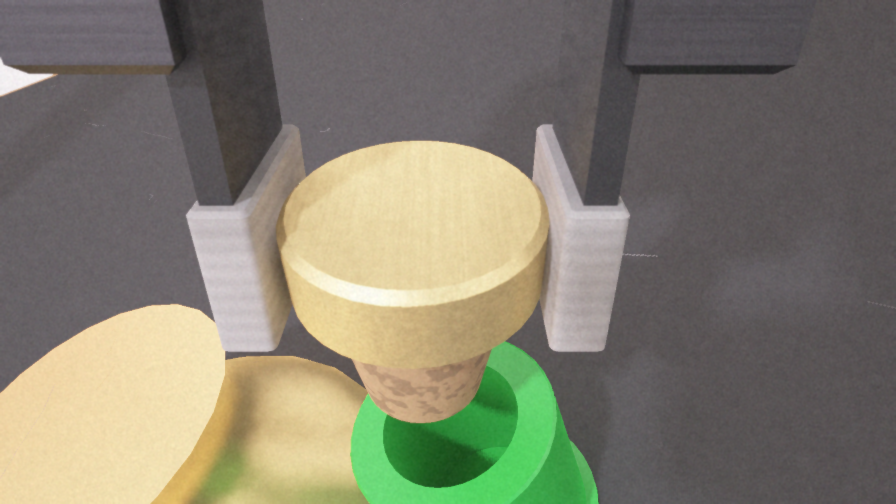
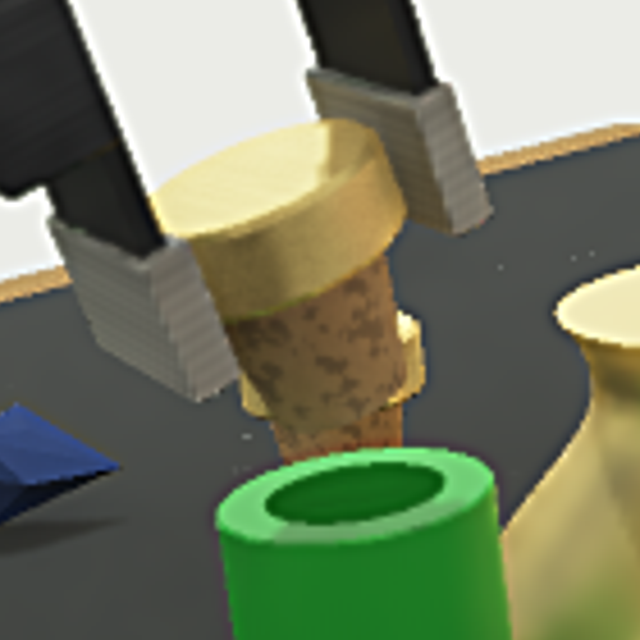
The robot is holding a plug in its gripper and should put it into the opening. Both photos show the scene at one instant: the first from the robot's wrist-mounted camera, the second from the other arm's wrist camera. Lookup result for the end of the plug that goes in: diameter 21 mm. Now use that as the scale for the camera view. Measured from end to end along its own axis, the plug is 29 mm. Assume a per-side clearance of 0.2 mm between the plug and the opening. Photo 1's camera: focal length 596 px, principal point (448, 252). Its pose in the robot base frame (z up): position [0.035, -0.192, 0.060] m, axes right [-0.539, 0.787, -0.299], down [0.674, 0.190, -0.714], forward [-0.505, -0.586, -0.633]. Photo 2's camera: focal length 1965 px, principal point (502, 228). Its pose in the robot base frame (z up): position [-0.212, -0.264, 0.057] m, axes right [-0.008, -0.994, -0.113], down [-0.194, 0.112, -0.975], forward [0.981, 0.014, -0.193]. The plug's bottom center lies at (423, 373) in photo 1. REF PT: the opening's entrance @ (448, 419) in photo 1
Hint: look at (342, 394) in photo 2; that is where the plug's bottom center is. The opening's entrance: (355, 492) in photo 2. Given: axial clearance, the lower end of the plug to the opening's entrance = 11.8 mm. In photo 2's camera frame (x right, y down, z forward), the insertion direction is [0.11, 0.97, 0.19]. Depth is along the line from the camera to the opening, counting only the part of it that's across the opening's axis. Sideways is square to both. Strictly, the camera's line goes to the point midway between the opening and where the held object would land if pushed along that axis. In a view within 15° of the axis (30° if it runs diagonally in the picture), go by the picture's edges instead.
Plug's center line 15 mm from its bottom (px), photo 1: (418, 295)
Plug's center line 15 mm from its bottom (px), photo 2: (295, 282)
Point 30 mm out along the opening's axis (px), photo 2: (321, 241)
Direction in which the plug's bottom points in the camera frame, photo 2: [0.32, 0.87, 0.37]
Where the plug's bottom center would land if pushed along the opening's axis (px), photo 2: (355, 492)
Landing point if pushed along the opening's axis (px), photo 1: (448, 419)

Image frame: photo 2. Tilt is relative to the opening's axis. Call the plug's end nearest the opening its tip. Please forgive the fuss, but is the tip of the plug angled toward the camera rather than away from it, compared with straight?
No

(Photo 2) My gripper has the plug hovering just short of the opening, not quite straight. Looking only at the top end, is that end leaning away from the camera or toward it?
Toward the camera.

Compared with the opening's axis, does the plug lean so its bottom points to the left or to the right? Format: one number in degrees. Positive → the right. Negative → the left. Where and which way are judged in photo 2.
14

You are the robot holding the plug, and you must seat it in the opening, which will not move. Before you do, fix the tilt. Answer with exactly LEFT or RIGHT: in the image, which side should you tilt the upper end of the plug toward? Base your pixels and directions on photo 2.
RIGHT

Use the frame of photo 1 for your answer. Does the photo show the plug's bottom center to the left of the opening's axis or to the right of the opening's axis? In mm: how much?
0.0 mm
